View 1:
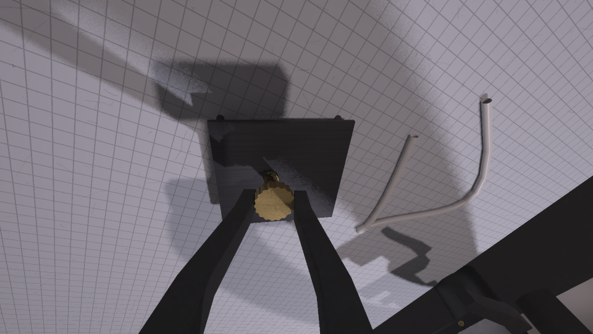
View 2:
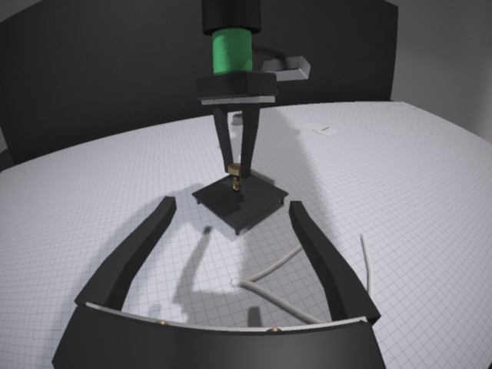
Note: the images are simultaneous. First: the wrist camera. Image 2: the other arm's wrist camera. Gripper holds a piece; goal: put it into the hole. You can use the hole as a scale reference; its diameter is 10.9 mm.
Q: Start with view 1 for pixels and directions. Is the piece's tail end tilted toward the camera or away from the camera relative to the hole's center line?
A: Toward

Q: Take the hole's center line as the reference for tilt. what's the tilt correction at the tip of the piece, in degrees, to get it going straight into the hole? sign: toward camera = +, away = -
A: +9°

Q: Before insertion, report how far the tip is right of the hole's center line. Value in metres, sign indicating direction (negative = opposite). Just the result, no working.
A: 0.000
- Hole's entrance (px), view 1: (270, 176)
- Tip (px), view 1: (270, 178)
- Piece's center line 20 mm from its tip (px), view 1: (273, 194)
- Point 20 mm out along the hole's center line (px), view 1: (273, 196)
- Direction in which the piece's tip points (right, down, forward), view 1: [-0.17, -0.46, 0.87]
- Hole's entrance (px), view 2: (236, 190)
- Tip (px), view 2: (236, 188)
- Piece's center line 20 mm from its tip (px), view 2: (237, 174)
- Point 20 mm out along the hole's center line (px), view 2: (235, 177)
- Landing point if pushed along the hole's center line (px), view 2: (236, 189)
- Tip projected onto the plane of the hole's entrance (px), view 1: (270, 175)

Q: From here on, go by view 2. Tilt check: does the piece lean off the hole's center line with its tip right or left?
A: Left

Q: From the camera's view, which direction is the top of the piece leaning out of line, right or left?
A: Right
